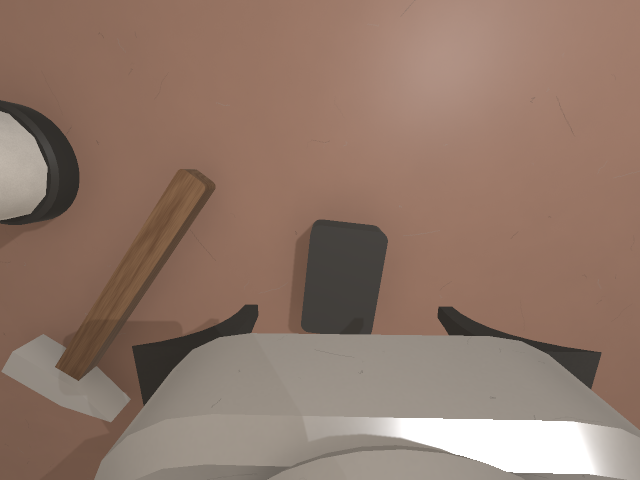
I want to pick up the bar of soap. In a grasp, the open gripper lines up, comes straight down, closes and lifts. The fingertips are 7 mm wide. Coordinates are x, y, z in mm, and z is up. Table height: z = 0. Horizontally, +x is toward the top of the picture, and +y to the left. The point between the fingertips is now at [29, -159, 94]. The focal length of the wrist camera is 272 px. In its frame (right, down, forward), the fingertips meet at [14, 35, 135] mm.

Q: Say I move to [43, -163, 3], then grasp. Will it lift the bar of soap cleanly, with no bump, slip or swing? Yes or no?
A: Yes

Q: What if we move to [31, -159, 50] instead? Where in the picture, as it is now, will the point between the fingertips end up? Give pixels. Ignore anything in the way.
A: [341, 273]

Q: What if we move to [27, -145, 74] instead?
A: [320, 296]

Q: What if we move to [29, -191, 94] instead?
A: [411, 311]

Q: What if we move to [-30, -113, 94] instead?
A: [260, 406]
